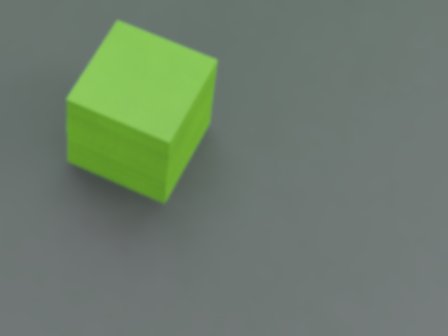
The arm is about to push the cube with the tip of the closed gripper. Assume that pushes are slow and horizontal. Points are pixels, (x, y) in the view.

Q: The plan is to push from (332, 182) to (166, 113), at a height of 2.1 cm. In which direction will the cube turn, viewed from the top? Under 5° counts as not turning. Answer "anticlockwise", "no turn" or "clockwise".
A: no turn
